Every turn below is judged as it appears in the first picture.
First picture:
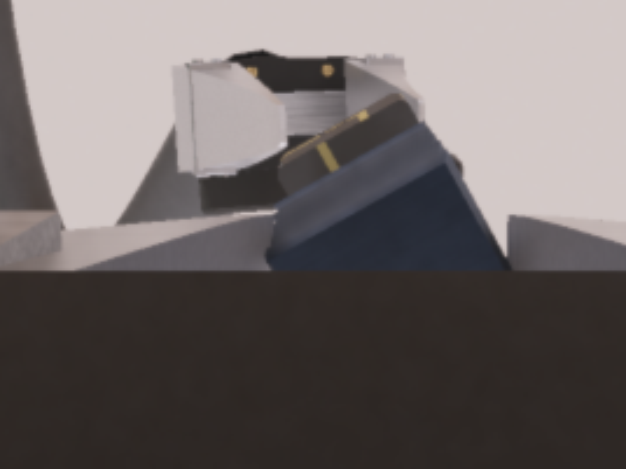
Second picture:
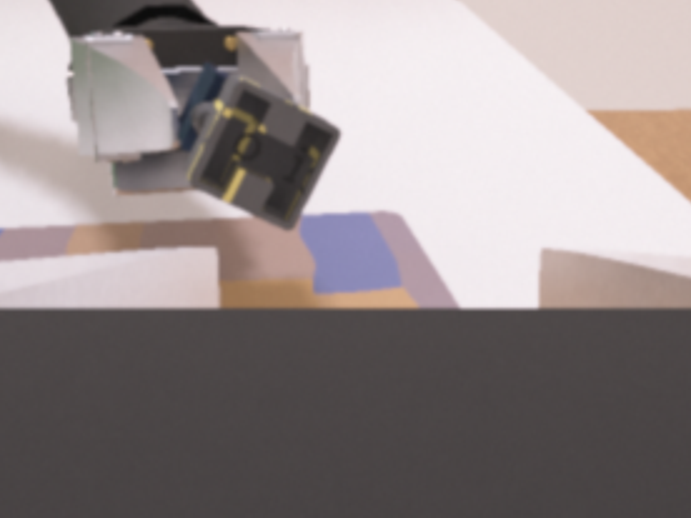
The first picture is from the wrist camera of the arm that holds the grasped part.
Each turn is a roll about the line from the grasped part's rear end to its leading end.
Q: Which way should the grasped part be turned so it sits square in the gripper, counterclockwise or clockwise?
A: clockwise
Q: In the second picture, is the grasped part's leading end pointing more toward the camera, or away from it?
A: toward
